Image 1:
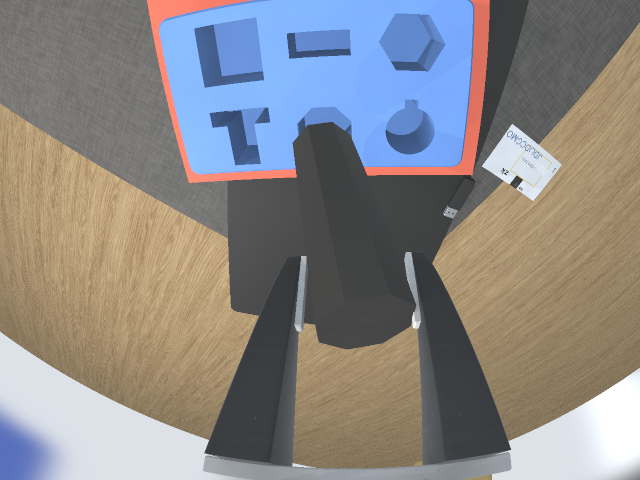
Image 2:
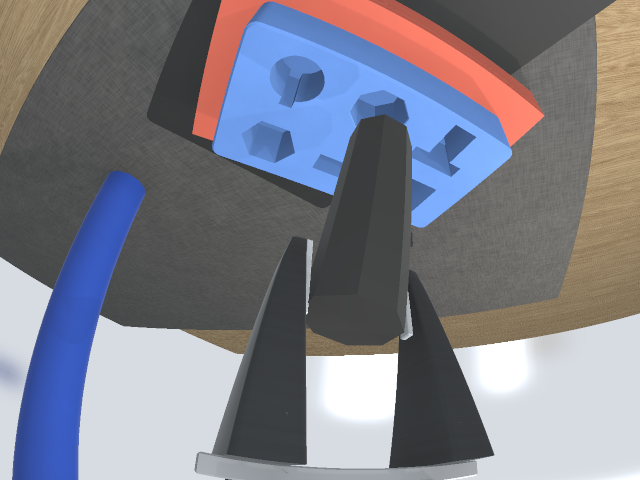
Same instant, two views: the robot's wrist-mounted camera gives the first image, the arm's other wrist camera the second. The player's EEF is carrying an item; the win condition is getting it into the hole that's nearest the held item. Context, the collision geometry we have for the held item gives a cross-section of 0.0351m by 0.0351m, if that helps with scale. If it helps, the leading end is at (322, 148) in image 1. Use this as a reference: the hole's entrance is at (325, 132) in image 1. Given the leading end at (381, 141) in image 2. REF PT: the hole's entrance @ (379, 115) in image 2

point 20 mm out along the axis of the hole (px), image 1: (324, 144)
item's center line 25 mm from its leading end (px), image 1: (328, 171)
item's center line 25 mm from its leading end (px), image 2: (377, 164)
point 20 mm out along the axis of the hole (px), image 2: (379, 134)
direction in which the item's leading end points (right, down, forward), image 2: [0.23, -0.70, 0.68]
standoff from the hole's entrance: 26.9 mm
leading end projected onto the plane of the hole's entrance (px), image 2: (380, 115)
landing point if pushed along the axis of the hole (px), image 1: (324, 133)

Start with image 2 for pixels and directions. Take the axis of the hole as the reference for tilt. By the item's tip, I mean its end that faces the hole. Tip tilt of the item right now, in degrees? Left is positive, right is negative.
-5°

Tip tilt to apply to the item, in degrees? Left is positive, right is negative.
+5°

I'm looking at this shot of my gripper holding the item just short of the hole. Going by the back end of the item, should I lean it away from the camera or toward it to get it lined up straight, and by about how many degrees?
Away from the camera, 11°

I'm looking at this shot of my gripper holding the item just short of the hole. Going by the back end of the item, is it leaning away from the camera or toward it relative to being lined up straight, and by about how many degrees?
Toward the camera, 11°

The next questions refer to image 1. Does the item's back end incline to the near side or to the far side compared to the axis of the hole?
far side

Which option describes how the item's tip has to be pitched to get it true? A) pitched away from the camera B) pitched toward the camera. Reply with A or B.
A
